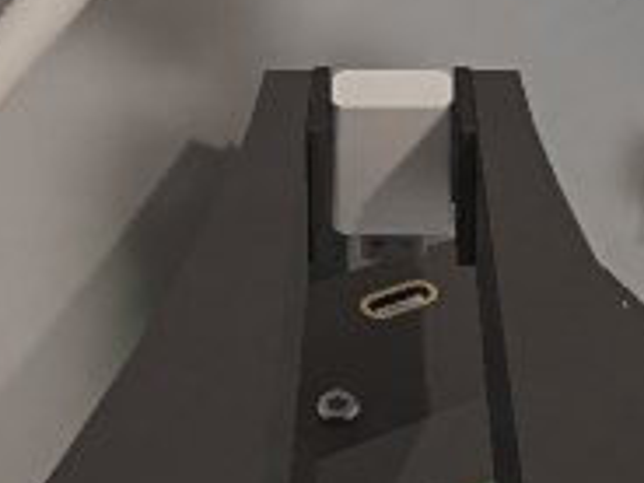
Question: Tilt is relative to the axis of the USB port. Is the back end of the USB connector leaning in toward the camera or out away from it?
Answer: toward
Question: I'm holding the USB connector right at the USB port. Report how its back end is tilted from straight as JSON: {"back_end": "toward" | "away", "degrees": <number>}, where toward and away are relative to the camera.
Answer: {"back_end": "toward", "degrees": 12}
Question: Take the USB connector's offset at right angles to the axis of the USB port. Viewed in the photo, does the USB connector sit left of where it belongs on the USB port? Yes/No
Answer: Yes
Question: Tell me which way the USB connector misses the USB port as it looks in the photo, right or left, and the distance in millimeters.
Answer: Left, 1.2 millimeters
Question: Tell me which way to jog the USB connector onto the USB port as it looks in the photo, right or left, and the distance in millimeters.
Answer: Right, 1.2 millimeters
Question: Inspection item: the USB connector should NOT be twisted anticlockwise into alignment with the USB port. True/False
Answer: False
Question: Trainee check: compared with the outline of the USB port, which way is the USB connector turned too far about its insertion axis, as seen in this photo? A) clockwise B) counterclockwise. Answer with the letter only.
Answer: A
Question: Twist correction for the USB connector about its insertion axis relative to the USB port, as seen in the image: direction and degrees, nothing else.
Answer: counterclockwise 30°
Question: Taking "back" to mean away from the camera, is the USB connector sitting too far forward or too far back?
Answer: too far forward
